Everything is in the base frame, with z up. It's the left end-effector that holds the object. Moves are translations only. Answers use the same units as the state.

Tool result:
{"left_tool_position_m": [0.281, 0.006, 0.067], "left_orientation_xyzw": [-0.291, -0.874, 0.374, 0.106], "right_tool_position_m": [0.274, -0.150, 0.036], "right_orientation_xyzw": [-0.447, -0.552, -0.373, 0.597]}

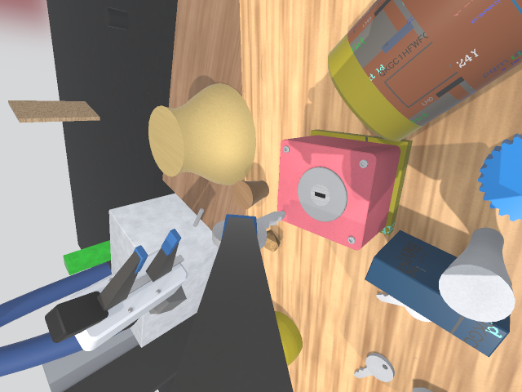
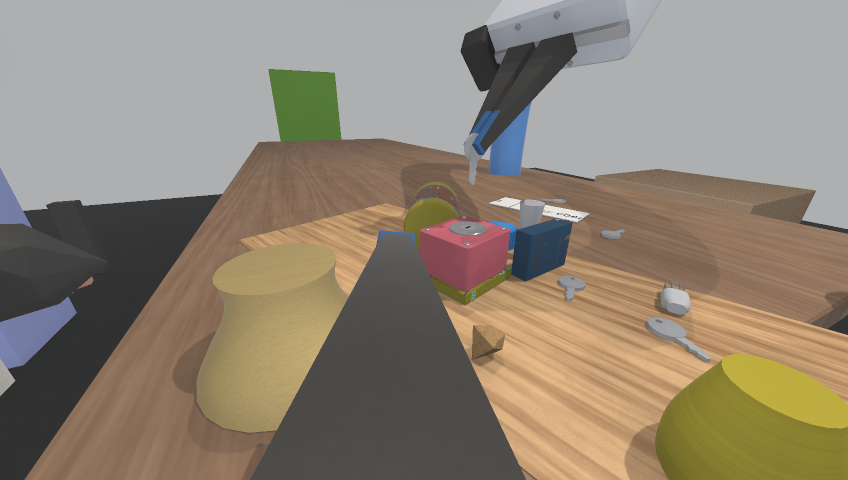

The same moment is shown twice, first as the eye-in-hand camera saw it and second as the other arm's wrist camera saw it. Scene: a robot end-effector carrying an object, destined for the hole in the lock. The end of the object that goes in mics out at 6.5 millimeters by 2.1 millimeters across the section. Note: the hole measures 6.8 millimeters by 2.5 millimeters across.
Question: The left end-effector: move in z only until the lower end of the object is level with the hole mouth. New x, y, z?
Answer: [0.281, 0.006, 0.031]

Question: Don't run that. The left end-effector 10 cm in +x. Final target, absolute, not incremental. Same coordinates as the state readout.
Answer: [0.381, 0.006, 0.067]
